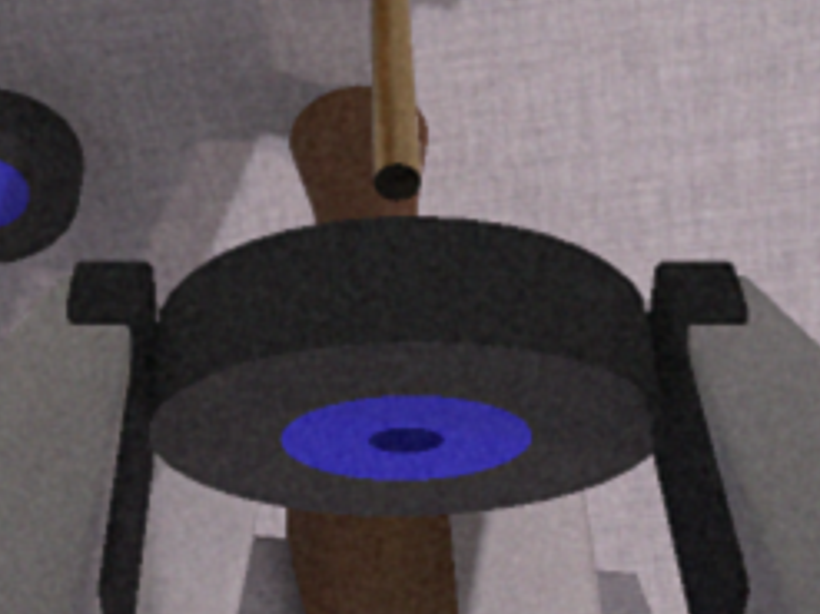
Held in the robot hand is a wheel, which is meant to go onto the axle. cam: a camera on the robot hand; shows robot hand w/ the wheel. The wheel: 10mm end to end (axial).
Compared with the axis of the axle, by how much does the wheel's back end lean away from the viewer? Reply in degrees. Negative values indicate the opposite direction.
22

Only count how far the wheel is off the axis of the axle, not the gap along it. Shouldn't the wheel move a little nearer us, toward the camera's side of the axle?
No

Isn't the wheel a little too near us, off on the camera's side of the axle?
Yes

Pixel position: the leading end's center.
(401, 319)

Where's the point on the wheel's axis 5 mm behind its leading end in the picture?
(403, 381)

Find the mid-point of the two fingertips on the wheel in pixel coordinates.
(401, 323)

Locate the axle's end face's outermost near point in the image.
(396, 163)

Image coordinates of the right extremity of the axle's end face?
(421, 181)

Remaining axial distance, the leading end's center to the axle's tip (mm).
20.3 mm

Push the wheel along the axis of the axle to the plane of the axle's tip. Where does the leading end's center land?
(394, 156)

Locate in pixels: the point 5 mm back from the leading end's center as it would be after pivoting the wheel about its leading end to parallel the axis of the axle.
(403, 368)
